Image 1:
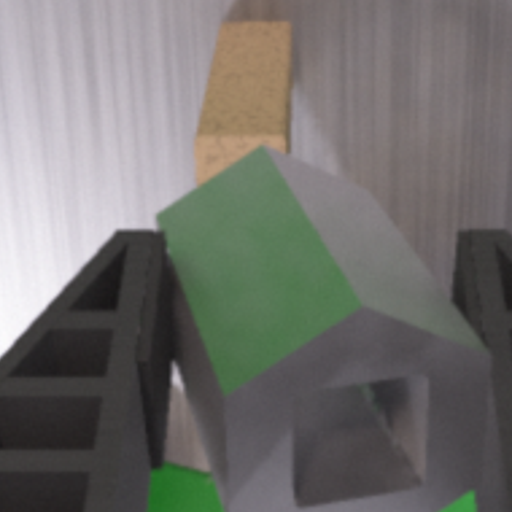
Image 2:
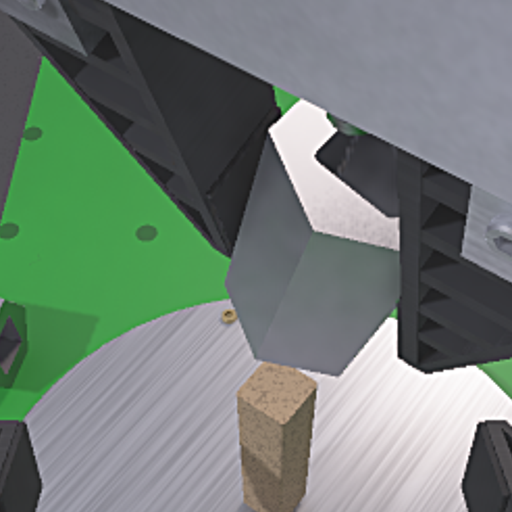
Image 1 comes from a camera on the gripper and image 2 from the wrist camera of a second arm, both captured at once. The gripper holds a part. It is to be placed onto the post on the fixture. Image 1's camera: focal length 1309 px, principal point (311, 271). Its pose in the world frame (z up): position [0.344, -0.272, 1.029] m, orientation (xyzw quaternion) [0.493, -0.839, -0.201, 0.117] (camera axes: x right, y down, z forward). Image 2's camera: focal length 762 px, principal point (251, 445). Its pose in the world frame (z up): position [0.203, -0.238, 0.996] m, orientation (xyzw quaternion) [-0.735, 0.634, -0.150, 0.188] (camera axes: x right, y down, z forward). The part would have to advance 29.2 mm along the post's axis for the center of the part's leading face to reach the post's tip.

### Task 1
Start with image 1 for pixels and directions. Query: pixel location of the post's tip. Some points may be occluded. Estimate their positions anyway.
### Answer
(241, 178)
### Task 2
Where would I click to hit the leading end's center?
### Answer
(264, 257)
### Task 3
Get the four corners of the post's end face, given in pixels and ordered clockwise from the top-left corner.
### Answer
(193, 136), (285, 135), (288, 219), (198, 220)
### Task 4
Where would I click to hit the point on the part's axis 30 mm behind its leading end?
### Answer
(334, 391)
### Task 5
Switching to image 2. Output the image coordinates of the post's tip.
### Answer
(277, 388)
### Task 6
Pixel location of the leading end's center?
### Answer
(305, 303)
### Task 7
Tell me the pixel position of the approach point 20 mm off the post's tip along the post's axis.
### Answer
(278, 331)
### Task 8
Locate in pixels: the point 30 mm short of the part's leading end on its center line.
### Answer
(359, 200)
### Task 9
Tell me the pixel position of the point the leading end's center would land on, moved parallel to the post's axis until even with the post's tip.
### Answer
(299, 391)
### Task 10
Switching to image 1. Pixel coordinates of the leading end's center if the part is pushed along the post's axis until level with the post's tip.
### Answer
(271, 164)
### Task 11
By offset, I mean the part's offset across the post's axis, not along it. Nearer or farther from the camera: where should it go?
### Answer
farther
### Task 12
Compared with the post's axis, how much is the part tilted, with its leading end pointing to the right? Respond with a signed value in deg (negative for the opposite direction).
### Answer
-15
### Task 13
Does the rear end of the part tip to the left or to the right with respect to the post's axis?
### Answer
Right
